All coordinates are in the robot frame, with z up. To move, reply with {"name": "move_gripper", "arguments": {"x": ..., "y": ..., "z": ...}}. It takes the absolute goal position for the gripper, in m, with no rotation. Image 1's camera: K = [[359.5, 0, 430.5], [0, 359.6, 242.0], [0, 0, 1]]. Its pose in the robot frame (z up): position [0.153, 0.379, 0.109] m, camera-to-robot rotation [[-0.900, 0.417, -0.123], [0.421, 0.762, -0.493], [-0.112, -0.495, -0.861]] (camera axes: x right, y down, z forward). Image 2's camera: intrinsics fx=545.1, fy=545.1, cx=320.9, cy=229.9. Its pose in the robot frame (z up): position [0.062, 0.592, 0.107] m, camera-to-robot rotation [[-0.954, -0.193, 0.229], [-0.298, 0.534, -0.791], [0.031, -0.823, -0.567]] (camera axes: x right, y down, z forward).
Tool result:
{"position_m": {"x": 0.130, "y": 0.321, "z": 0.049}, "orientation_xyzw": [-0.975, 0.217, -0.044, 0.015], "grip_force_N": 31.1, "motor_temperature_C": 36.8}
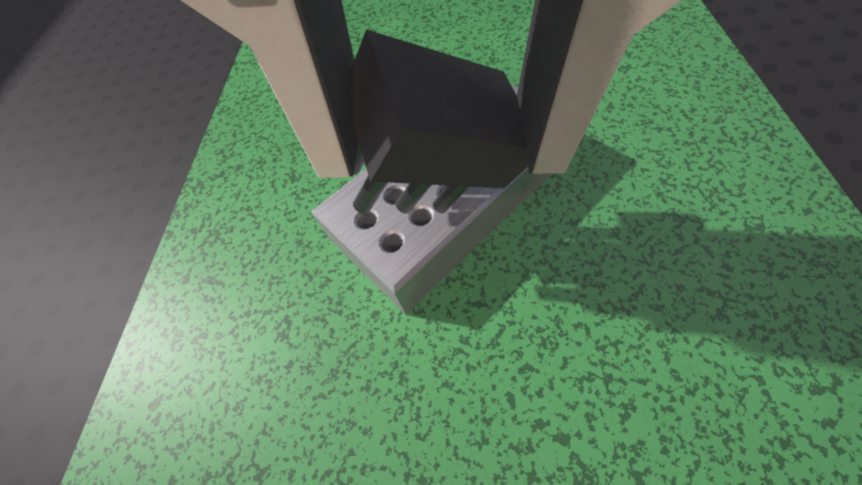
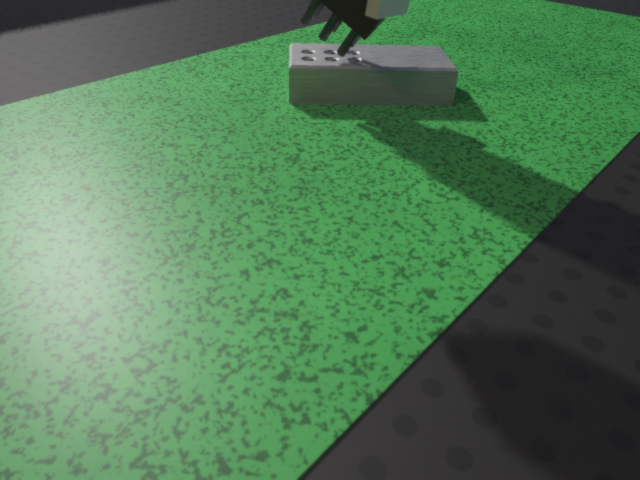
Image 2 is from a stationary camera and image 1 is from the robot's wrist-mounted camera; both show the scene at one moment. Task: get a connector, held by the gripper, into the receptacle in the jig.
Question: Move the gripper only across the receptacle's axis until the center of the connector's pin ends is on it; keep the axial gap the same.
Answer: {"name": "move_gripper", "arguments": {"x": 0.128, "y": 0.319, "z": 0.049}}

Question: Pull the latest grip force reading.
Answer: 31.1 N

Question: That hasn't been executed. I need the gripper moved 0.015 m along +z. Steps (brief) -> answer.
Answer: Now at {"x": 0.130, "y": 0.321, "z": 0.049}
Move by {"x": 0.000, "y": 0.000, "z": 0.015}
x: 0.130 + 0.000 = 0.130
y: 0.321 + 0.000 = 0.321
z: 0.049 + 0.015 = 0.064
=> {"name": "move_gripper", "arguments": {"x": 0.130, "y": 0.321, "z": 0.064}}
